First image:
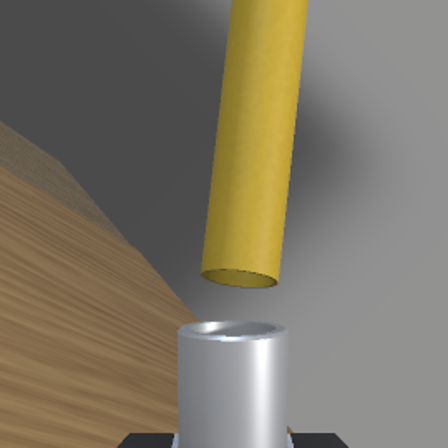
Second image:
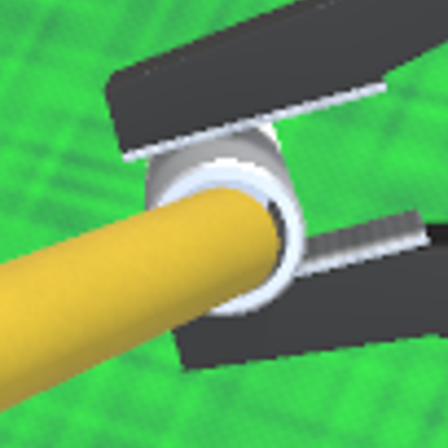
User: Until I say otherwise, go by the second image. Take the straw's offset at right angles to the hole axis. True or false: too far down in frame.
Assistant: False

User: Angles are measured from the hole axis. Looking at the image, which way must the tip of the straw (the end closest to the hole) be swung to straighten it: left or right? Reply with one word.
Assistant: left
